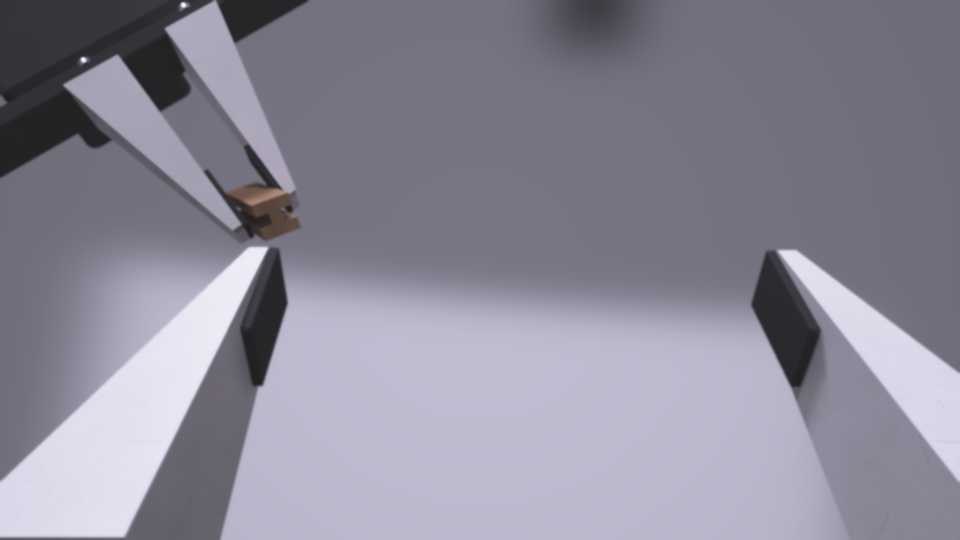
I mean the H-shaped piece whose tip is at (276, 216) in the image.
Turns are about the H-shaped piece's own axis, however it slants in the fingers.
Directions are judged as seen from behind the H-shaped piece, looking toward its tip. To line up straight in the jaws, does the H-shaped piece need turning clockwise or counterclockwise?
Clockwise
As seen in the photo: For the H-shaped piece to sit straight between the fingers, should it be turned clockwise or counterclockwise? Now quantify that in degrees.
Counterclockwise, 13°
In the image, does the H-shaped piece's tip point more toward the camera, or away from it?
Toward
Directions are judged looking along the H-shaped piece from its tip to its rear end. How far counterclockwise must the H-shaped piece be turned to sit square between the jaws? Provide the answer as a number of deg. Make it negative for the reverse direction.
13
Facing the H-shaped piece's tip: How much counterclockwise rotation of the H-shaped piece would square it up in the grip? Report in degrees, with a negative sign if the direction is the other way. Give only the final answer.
13
